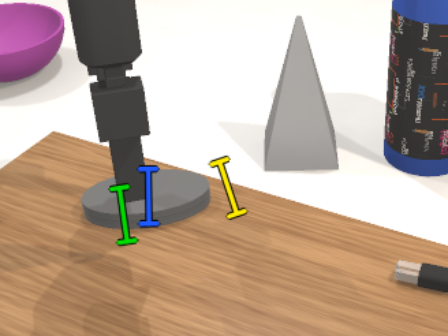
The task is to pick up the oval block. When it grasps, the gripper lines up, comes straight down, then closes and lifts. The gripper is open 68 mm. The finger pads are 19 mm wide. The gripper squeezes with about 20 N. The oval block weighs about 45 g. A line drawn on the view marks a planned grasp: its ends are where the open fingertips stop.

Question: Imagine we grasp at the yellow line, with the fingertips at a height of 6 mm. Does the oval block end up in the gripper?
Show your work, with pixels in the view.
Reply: Open fingertips: (219, 161) and (236, 213)
Way in: clear.
Between the pads: nothing. They close 4 mm to the side of it.
Answer: No.
